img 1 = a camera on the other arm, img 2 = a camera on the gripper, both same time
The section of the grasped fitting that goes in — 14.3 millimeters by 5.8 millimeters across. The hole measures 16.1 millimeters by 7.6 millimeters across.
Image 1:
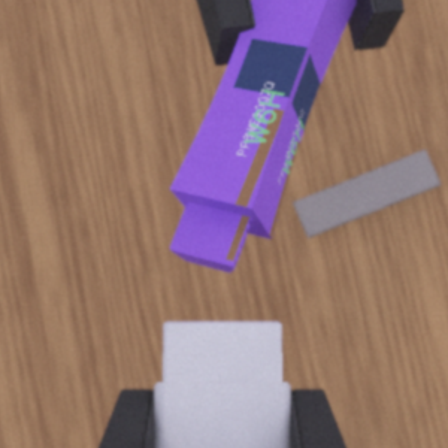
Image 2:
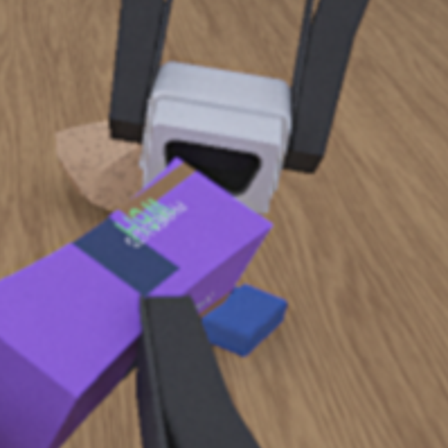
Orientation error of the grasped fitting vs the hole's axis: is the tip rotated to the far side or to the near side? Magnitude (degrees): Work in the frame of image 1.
Far side, 1°

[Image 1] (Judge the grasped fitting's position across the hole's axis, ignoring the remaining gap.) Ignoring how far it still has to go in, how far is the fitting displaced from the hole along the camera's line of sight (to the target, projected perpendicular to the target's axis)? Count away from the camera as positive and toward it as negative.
+1 mm

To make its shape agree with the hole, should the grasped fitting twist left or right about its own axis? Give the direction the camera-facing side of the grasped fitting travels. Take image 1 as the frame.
Right

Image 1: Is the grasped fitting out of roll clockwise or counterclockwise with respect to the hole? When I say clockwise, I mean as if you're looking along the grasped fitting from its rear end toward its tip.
Clockwise

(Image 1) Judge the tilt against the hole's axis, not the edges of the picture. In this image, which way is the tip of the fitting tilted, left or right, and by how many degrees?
Left, 20 degrees

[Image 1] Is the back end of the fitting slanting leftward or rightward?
It slants rightward.
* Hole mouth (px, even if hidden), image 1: (222, 328)
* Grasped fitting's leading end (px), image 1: (204, 262)
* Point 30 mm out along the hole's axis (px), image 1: (222, 182)
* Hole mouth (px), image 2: (210, 168)
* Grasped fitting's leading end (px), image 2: (226, 211)
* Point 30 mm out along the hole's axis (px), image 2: (199, 242)
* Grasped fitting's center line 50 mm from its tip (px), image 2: (80, 326)
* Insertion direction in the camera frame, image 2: [0.19, -0.40, 0.90]
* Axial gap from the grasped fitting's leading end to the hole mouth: 14 mm
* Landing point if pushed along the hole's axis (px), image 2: (229, 179)
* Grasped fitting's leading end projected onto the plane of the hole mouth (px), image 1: (204, 329)
